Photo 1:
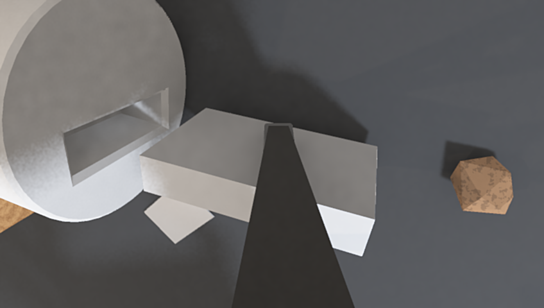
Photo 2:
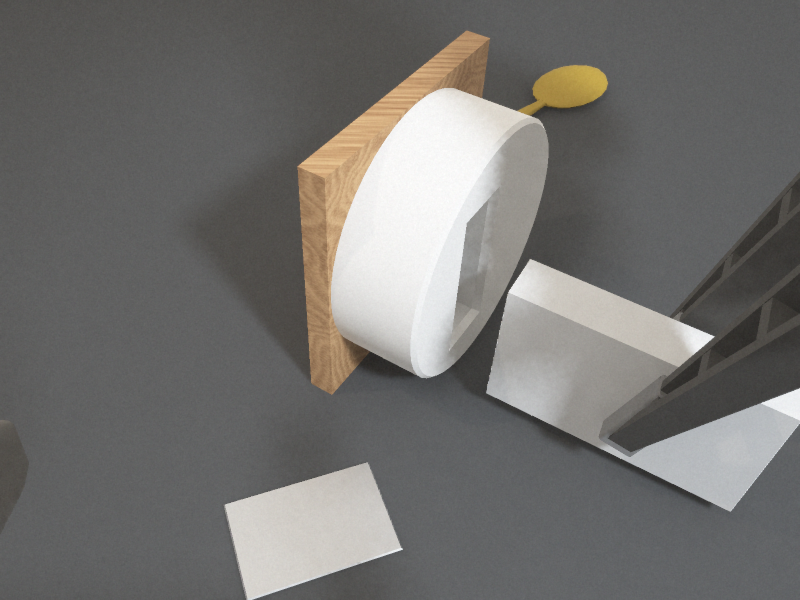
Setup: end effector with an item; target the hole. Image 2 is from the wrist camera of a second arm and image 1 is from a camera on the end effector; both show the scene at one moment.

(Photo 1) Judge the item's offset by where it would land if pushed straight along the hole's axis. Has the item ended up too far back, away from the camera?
Yes
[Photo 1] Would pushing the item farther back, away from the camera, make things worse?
Yes
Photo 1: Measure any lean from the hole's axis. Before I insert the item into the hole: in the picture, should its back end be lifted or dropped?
Dropped
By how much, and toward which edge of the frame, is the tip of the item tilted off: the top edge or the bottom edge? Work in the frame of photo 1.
2.6° toward the bottom edge
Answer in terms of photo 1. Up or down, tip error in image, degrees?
Down 2.6°
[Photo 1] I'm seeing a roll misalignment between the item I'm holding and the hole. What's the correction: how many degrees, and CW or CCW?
1.9° CW
